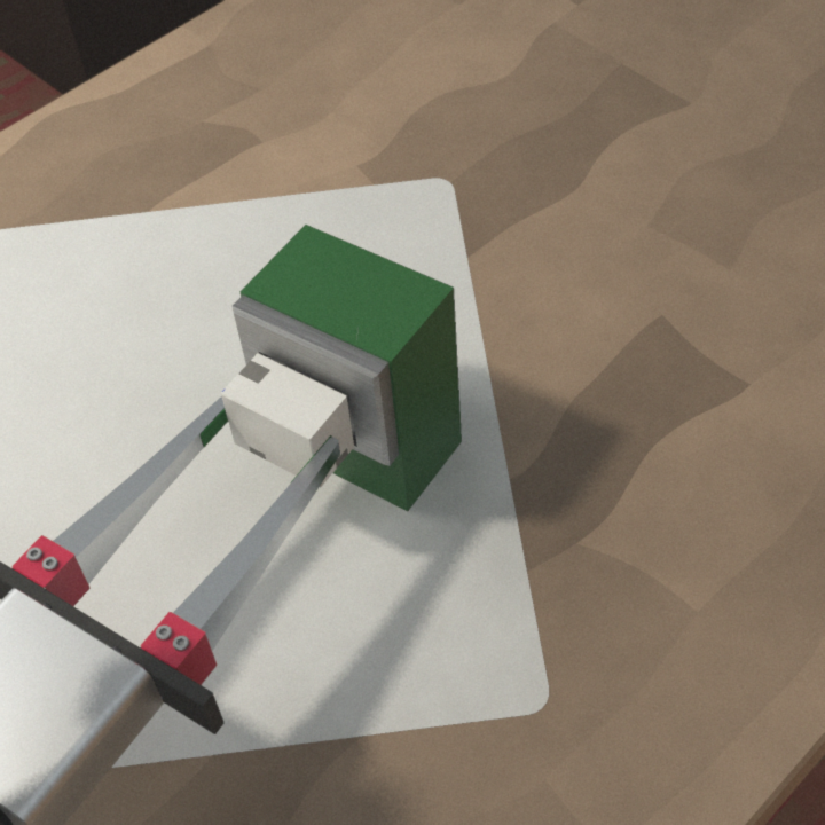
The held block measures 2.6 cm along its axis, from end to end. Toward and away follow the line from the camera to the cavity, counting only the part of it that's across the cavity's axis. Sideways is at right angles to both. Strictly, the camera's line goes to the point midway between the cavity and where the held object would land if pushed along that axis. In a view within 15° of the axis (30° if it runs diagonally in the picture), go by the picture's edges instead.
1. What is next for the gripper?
Shift the held block 2.9 mm away from the camera. Then slide it straight in.

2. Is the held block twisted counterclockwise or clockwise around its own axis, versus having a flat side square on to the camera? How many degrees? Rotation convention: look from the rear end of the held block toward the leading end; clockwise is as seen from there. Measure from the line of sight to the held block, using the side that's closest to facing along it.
counterclockwise, 30°

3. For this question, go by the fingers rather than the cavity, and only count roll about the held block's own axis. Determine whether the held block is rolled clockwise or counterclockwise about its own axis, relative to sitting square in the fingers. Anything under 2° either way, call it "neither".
neither
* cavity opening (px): (308, 399)
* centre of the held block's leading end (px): (307, 399)
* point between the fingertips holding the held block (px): (287, 418)
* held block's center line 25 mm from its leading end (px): (271, 440)
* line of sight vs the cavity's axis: 63°
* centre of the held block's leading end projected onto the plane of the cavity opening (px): (309, 396)
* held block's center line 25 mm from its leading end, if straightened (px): (271, 440)
